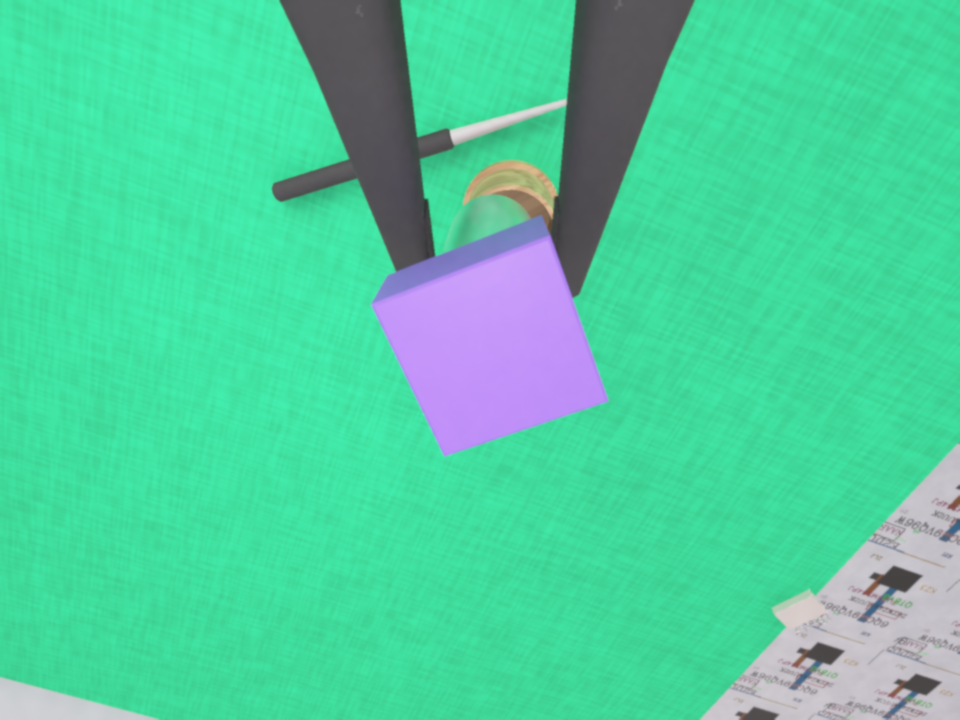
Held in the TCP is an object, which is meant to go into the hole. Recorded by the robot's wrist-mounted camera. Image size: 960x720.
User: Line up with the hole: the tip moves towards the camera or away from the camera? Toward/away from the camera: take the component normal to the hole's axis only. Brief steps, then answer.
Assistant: Tip at (492, 238), hole at (509, 233)
Gap along the axis ≈ 31.3 mm
Pushed straight in, it lands at (495, 210)
Its miss has a component of 22.4 px towards the camera
Scale that way ≈ 2.89 px/mm
Offset = 22.4 / 2.89 = 7.8 mm
Answer: Away
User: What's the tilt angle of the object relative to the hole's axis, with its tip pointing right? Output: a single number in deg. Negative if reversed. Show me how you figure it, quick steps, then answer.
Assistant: Tip at (492, 238)
50 mm back along its center line: (492, 285)
If it were straight, that would be at (483, 306)
The difference has a component of 7.4 px right
At about 4.5 px/mm, that's 7.4 / 4.5 = 1.6 mm
Its back end leans asin(1.6 / 50) = 2° that way, so its tip points left
Answer: -2
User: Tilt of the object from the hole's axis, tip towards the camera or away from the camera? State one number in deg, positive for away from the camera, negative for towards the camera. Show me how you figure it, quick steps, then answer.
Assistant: If it were straight, the object would be seen about 18° from end-on
It's seen about 12° from end-on
Its back end leans 18 - 12 = 6° towards the camera, so its tip points away from the camera
Answer: 6
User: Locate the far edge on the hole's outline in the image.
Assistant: (506, 274)
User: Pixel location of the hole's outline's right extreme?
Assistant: (553, 237)
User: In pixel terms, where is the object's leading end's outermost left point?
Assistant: (449, 235)
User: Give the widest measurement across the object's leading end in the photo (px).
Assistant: 86
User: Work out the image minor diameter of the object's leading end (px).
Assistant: 85
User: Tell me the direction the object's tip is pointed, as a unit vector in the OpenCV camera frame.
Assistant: [0.02, -0.39, 0.92]
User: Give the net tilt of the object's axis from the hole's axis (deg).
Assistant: 6
